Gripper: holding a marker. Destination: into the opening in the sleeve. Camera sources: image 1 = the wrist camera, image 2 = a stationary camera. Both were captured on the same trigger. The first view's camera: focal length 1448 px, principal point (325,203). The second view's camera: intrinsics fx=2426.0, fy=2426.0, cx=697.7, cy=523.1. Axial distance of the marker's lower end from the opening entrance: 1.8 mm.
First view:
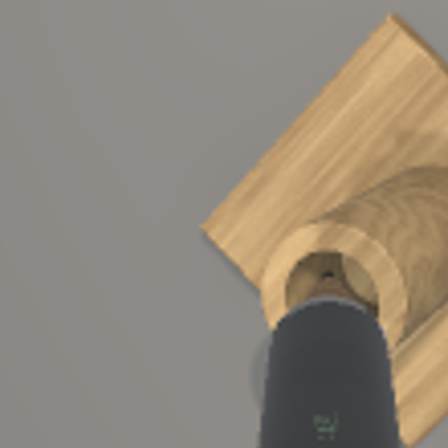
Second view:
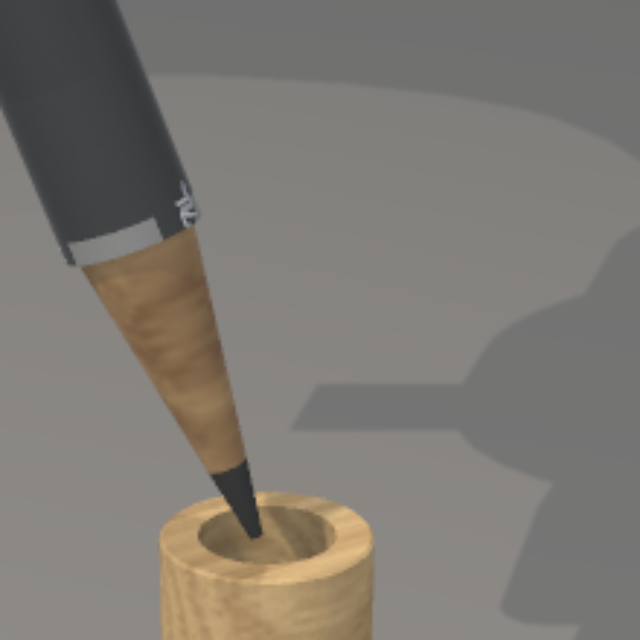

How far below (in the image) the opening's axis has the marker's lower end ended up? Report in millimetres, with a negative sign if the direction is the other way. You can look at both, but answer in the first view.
-4
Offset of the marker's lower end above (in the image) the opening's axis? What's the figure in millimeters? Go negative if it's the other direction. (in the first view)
4
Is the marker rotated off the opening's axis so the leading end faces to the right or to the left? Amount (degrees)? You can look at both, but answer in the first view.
21.7° left
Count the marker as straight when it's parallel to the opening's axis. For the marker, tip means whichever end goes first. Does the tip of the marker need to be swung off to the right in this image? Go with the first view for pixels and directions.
Yes.
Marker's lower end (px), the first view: (328,275)
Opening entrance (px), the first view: (331,299)
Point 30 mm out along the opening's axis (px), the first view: (254,354)
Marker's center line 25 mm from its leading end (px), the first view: (328,323)
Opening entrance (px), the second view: (267,534)
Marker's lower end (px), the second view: (256,536)
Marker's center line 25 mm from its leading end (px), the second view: (177,342)
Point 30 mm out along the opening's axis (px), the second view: (267,297)
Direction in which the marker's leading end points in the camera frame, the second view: [0.30, 0.88, 0.36]
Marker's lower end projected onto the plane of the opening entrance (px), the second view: (256,549)
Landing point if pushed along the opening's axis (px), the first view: (332,273)
